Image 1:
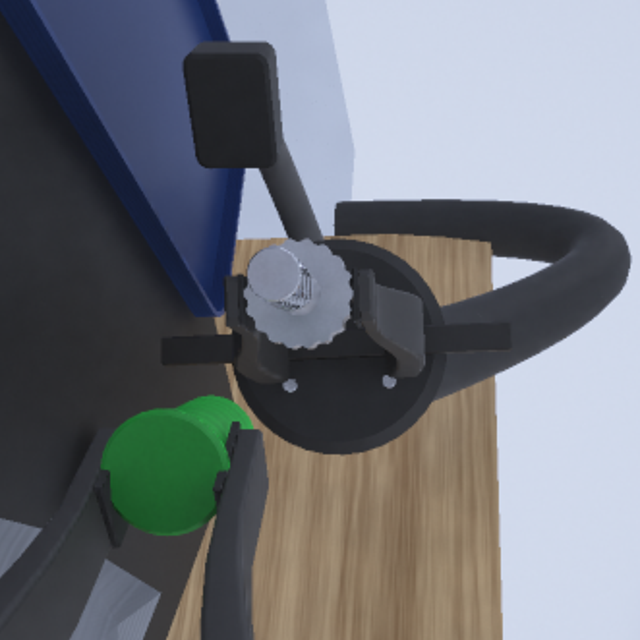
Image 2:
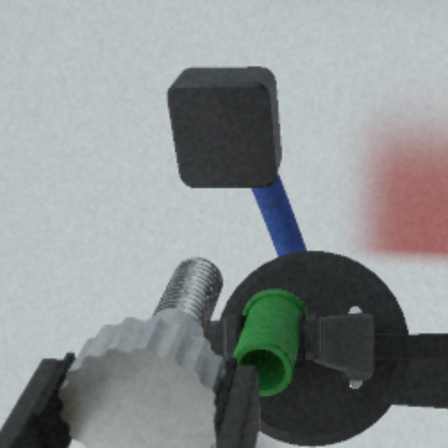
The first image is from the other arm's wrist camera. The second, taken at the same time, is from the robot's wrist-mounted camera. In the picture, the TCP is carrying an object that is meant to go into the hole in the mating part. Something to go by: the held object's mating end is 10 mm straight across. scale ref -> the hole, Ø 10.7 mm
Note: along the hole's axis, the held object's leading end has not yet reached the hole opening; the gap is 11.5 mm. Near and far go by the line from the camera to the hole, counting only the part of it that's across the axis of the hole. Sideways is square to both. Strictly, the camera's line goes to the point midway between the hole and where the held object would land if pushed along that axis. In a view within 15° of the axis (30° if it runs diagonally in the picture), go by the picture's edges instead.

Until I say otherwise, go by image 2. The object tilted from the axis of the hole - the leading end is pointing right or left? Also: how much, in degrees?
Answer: 3° left
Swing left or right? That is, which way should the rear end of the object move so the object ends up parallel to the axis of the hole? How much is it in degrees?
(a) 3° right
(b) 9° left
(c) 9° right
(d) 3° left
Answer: d
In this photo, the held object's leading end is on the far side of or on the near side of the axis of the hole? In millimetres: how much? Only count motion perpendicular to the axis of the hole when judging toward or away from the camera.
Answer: 21.0 mm to the near side
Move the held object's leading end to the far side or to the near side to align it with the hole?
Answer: Far side
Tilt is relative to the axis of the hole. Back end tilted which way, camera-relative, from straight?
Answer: Away from the camera.
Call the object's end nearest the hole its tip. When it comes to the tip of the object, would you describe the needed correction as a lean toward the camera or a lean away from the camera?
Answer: Away
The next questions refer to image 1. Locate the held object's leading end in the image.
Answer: (273, 274)
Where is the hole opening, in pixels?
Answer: (212, 437)
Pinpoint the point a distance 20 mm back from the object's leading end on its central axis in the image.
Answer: (289, 286)
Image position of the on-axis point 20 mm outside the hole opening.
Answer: (238, 419)
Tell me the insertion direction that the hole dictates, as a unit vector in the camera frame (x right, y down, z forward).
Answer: [0.00, 0.13, -0.99]
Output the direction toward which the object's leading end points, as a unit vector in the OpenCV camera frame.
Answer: [0.00, 0.04, -1.00]
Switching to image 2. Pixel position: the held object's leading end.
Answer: (199, 278)
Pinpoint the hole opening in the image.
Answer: (261, 370)
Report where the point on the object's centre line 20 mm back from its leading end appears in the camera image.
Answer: (176, 332)
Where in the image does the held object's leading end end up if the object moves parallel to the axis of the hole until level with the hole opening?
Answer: (211, 257)
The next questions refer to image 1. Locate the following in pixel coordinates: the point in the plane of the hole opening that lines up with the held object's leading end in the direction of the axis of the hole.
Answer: (261, 272)
